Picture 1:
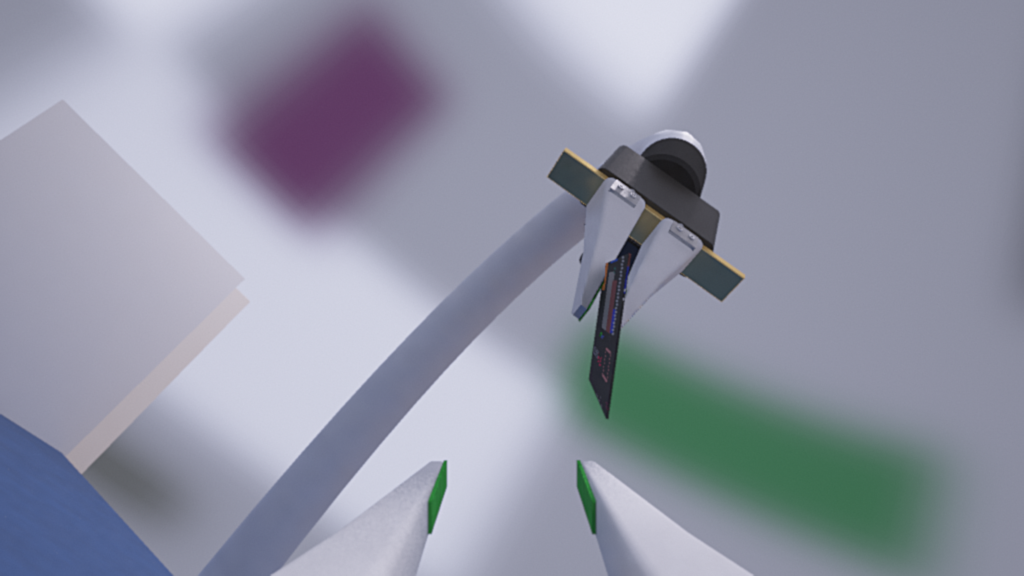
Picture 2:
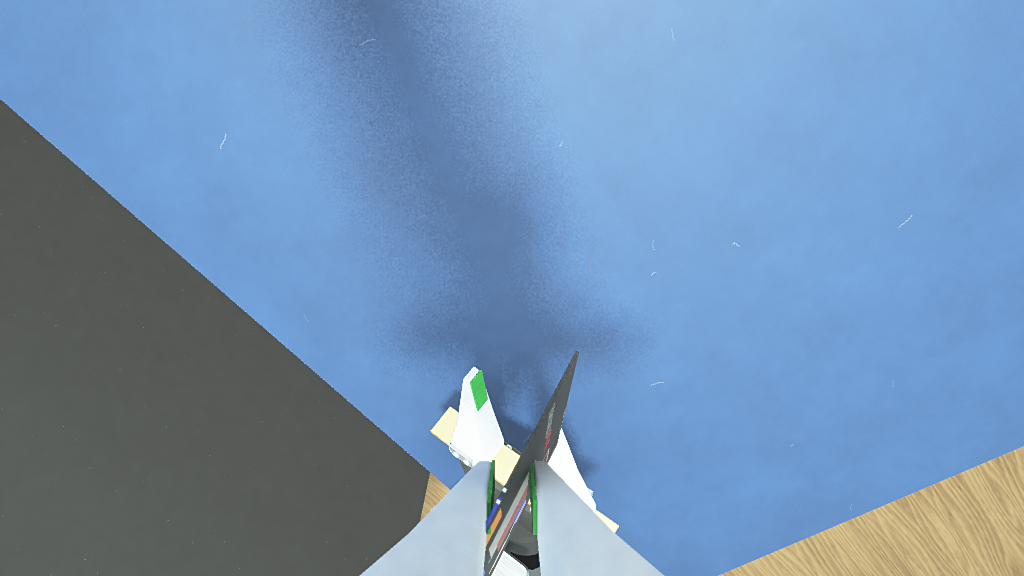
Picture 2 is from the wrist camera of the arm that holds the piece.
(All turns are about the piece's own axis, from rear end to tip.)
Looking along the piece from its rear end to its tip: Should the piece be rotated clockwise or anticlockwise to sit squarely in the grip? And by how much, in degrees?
anticlockwise, 28°
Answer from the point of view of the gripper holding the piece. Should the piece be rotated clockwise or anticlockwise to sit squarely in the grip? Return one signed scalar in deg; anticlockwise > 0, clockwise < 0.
28
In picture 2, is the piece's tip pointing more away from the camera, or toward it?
away
